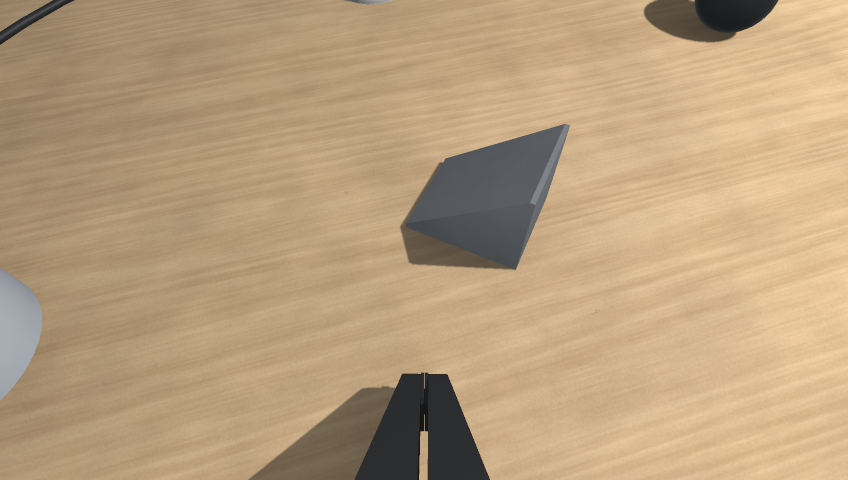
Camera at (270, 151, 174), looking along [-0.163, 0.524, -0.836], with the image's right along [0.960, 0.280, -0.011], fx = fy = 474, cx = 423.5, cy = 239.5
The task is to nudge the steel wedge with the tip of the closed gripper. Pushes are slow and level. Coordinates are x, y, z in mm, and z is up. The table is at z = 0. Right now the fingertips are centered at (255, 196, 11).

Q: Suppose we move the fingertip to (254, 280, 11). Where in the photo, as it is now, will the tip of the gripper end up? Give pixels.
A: (477, 200)

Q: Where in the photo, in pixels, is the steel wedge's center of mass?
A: (497, 196)

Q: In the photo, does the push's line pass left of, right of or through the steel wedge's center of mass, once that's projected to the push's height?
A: Left of it

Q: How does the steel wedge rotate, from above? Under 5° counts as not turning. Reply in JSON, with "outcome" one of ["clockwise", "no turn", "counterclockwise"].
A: {"outcome": "clockwise"}

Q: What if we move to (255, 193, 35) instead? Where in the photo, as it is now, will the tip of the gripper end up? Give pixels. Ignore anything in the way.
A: (421, 371)
